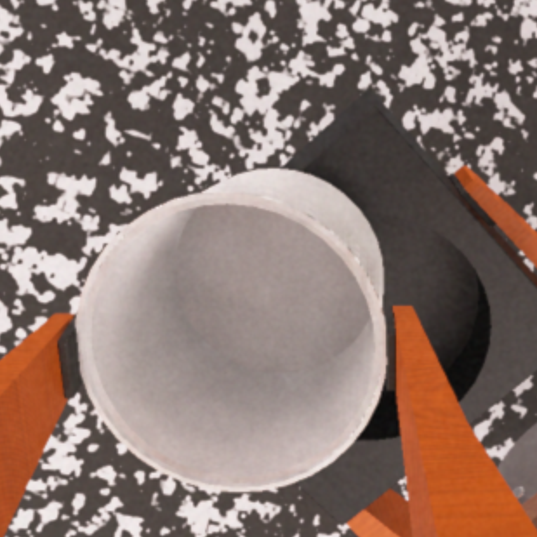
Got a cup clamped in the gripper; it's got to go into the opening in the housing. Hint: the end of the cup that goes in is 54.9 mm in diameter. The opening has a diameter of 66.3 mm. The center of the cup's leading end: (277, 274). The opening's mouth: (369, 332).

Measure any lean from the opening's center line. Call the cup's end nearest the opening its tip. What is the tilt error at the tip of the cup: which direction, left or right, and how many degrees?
Right, 6.0°
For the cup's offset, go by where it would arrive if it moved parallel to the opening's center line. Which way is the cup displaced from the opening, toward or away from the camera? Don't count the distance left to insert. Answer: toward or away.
toward
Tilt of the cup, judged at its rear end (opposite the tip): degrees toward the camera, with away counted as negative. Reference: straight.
4.7°
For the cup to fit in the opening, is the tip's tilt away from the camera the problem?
Yes
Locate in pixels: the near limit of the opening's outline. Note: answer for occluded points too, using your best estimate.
(373, 214)
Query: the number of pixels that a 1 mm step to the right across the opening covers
3.7
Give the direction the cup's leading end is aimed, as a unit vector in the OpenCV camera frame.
[0.05, -0.24, 0.97]
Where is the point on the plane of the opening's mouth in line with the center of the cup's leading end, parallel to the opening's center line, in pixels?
(278, 267)
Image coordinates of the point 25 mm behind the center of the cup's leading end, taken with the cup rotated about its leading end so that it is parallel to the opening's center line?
(271, 309)
